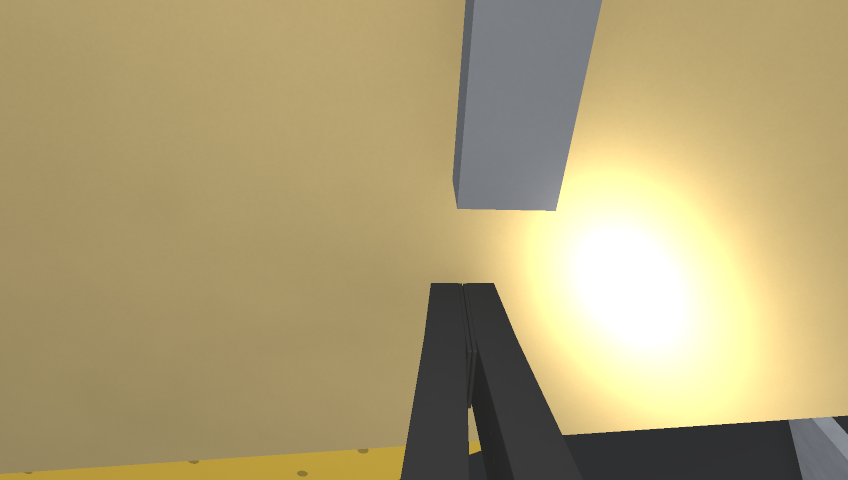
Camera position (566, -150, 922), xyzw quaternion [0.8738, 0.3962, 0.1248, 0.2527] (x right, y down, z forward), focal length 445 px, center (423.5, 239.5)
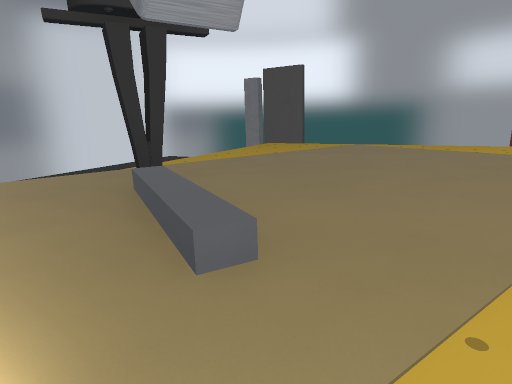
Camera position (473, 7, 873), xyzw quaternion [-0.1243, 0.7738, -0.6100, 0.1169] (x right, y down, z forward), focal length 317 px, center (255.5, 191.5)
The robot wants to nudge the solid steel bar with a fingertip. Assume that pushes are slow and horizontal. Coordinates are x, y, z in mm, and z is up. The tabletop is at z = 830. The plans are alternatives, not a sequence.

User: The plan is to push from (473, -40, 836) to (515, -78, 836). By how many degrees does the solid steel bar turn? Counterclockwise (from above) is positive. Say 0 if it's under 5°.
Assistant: 0

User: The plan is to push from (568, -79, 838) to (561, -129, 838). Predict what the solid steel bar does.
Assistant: It slides along with almost no turn.
